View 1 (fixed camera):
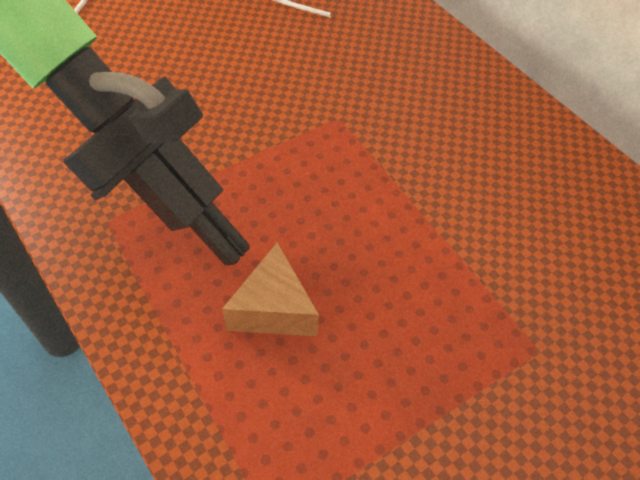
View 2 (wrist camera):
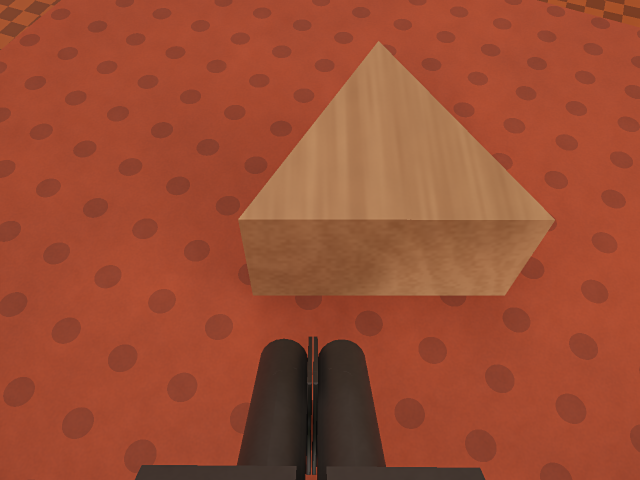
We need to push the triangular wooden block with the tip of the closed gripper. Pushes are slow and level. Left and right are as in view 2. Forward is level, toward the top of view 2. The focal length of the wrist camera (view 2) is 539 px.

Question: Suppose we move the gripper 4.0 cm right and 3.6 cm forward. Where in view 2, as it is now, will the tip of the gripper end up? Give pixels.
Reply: (457, 252)

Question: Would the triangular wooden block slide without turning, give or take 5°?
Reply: No.
